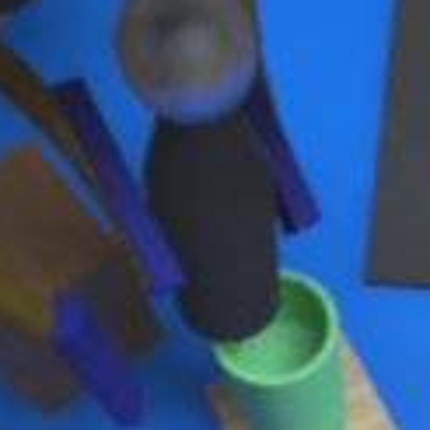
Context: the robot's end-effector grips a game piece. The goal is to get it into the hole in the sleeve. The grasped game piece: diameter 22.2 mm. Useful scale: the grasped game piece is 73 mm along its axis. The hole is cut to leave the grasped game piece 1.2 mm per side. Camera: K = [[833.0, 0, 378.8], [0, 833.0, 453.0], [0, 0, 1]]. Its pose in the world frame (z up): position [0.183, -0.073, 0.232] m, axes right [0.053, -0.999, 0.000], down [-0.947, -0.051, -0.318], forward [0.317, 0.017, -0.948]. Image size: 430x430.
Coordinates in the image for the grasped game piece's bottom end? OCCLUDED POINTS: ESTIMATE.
[229, 299]

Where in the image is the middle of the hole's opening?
[273, 325]

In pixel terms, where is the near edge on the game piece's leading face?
[241, 340]

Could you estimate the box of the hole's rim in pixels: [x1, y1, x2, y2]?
[217, 276, 329, 377]

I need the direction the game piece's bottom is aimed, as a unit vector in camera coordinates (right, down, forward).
[-0.07, 0.39, 0.92]

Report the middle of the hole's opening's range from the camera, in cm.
18.5 cm

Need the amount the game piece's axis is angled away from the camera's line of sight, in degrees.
34°

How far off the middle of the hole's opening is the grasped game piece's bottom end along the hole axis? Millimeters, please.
6 mm

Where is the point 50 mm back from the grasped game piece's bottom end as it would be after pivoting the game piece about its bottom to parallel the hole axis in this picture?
[174, 140]

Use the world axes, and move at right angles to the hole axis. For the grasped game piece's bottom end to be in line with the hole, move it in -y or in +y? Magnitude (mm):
-y, 9 mm

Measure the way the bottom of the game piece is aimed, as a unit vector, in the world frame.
[-0.09, 0.06, -0.99]

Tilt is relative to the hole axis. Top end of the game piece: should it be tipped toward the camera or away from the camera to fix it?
toward

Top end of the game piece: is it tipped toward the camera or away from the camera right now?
away

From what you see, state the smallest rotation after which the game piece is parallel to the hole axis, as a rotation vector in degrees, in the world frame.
[-4, -5, 0]

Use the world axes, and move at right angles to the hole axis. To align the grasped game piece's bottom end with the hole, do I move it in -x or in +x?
-x

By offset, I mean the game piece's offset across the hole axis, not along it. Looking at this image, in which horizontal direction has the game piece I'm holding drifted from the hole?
To the left.

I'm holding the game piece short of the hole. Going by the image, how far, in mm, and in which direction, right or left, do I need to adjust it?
7 mm, right

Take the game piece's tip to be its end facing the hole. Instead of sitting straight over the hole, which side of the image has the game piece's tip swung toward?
Left

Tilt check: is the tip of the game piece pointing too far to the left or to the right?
left

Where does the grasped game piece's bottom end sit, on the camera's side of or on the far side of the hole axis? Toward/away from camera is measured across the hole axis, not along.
Far side

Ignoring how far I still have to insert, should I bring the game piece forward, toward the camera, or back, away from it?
I should bring it forward.
